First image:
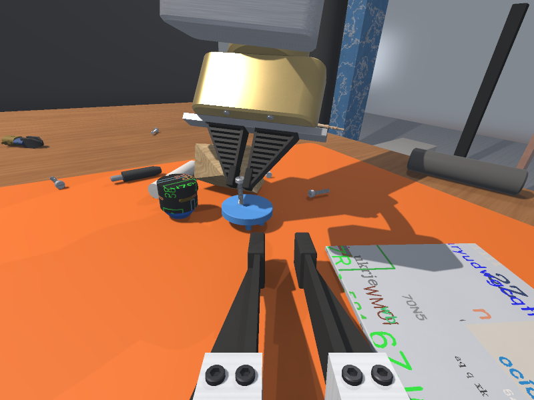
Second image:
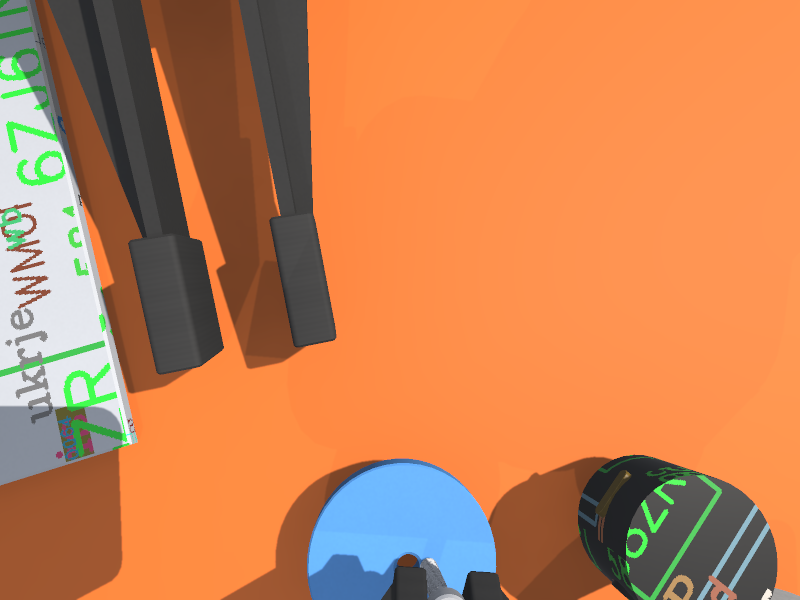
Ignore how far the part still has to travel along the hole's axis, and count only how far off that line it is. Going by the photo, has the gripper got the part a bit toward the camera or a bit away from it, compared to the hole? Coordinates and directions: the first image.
A bit away from the camera, 1.1 mm.
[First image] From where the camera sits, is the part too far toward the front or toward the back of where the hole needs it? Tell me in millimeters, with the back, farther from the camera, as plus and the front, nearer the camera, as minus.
+1.1 mm
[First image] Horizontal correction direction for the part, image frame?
right
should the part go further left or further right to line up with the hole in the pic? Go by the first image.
further right
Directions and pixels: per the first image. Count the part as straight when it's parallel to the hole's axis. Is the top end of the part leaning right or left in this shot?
Left.
